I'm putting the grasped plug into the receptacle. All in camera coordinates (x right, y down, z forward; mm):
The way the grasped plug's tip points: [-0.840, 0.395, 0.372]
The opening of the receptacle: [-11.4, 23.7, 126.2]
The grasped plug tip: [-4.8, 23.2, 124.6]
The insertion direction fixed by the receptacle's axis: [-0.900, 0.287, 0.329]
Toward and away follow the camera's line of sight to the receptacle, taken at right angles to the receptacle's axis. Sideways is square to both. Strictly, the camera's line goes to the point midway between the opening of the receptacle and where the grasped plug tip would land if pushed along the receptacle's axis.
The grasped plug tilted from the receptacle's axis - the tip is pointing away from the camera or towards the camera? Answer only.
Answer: away

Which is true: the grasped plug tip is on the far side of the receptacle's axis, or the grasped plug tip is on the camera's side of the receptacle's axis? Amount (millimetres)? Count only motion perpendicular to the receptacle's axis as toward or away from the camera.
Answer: 1 mm to the far side

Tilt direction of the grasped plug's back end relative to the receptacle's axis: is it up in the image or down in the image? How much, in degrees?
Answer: 6° up
